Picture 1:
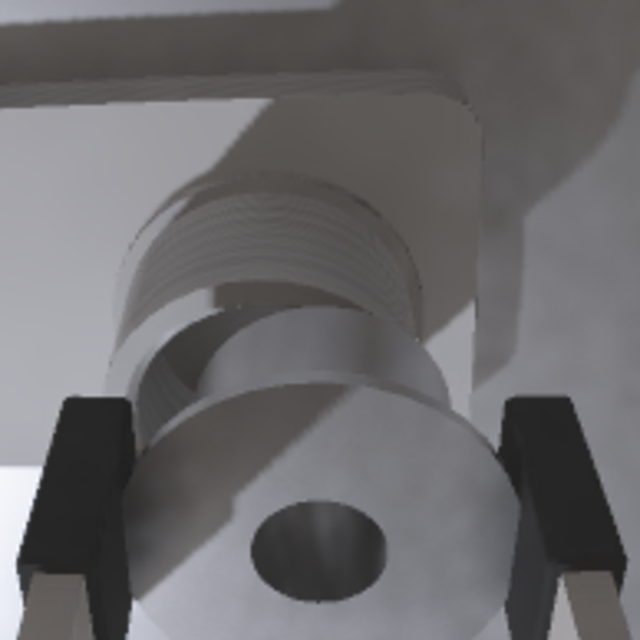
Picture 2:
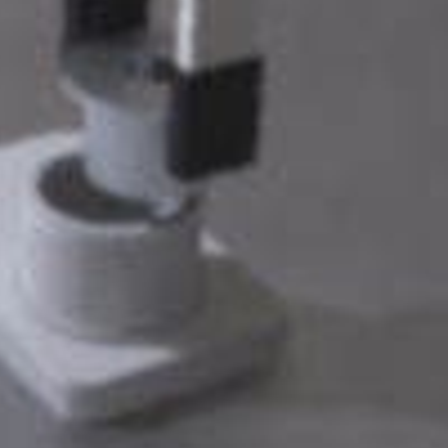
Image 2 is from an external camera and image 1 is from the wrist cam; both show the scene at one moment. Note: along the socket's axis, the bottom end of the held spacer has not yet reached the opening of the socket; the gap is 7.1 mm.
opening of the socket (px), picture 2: (113, 185)
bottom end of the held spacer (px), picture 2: (152, 166)
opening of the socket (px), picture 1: (264, 423)
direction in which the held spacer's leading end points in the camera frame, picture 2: [-0.04, 0.86, 0.51]
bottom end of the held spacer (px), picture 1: (322, 419)
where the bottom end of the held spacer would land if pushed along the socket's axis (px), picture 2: (151, 193)
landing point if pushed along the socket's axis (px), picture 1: (321, 386)
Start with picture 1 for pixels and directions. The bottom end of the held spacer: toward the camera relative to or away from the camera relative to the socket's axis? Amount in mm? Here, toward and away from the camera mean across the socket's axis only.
5.7 mm toward
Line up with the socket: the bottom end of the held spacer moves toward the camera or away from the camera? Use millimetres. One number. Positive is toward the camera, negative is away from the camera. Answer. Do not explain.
-5.7
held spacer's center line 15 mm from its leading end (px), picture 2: (154, 106)
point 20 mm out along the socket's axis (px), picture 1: (260, 527)
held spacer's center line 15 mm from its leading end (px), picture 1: (320, 498)
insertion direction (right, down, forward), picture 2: [-0.04, 0.84, 0.54]
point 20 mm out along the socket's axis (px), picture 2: (116, 107)
